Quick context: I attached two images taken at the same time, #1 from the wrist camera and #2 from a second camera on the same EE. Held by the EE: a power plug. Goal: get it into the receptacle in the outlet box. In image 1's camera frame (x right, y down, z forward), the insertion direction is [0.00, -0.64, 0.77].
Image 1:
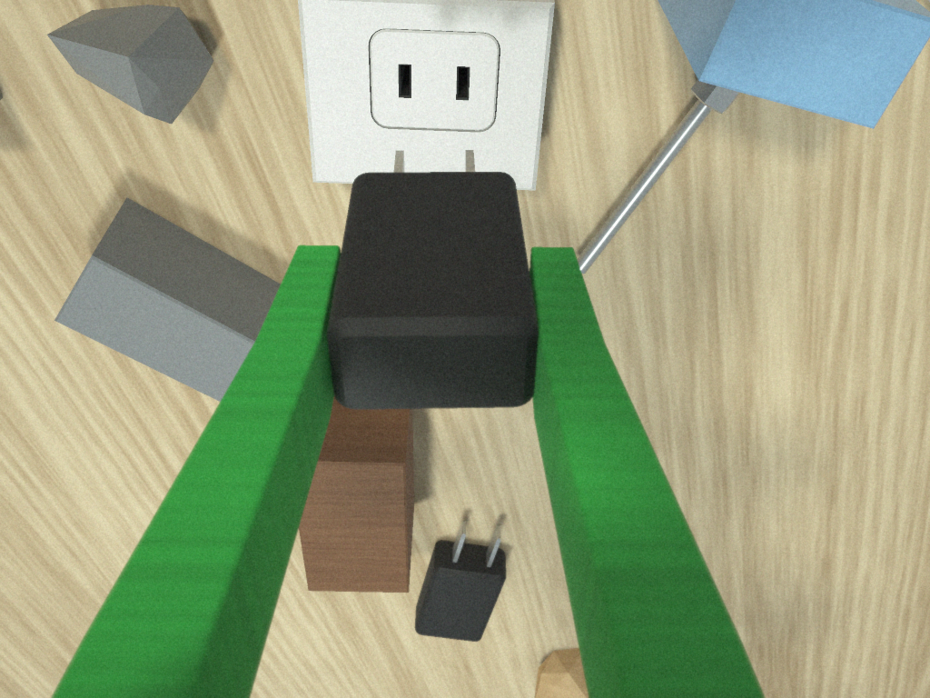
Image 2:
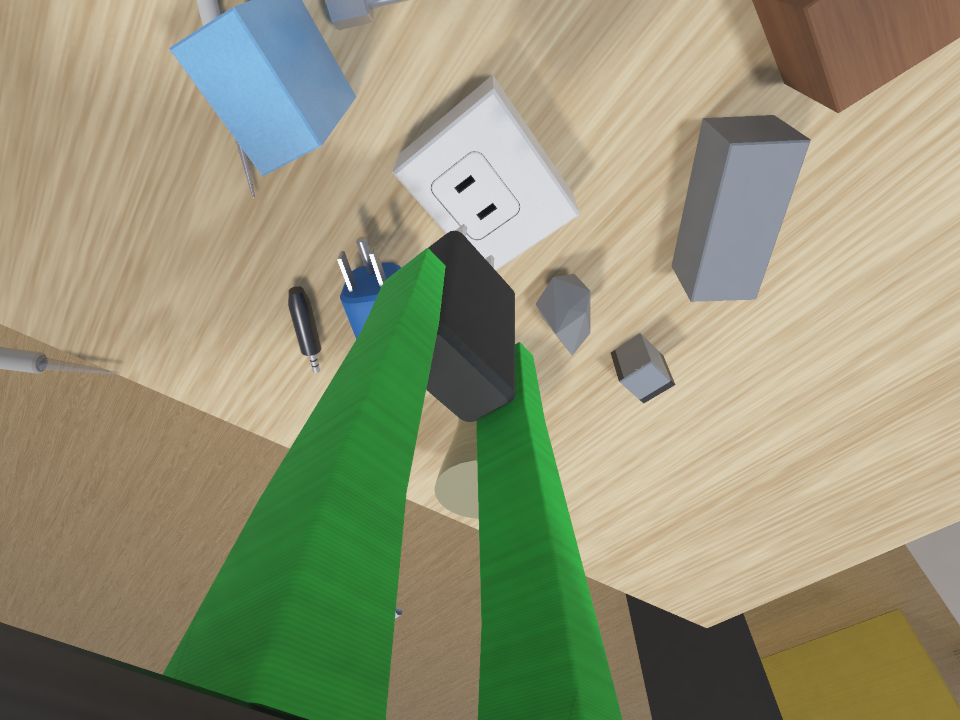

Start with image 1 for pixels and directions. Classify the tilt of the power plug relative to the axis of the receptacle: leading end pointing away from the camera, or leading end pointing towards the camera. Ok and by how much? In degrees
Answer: away, 2°
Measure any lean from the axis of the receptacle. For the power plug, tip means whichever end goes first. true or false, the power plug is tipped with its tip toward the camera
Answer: false
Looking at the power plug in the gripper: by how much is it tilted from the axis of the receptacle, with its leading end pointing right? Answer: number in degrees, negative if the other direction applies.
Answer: -1
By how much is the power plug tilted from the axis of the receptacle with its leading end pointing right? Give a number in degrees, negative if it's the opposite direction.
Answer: -1
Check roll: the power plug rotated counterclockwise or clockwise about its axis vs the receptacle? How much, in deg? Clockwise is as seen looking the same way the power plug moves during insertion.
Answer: counterclockwise, 2°
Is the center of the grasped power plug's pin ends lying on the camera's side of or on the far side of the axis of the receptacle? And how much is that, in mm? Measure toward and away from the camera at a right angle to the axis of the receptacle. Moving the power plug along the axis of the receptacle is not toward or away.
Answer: camera's side, 0.2 mm
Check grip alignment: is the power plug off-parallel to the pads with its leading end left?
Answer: yes
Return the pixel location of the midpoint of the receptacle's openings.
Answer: x=433, y=82
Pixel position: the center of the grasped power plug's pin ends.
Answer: x=434, y=165
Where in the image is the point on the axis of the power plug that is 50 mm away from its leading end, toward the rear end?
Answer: x=434, y=324
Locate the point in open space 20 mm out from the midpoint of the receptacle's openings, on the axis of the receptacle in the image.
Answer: x=430, y=122
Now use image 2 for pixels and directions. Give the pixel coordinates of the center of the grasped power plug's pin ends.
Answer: x=471, y=246
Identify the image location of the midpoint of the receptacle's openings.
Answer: x=476, y=198
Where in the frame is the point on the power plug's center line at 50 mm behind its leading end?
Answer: x=457, y=350
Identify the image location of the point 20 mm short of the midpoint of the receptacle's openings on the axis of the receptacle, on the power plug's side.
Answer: x=475, y=223
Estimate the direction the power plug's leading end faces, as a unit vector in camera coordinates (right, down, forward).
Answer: [0.05, -0.64, 0.77]
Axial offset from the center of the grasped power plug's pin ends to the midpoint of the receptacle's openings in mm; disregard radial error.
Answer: 38.0 mm
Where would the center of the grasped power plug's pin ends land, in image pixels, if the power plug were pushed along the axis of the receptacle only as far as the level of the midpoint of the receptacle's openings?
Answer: x=473, y=195
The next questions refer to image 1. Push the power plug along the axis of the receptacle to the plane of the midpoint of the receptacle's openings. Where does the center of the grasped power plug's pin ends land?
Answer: x=440, y=82
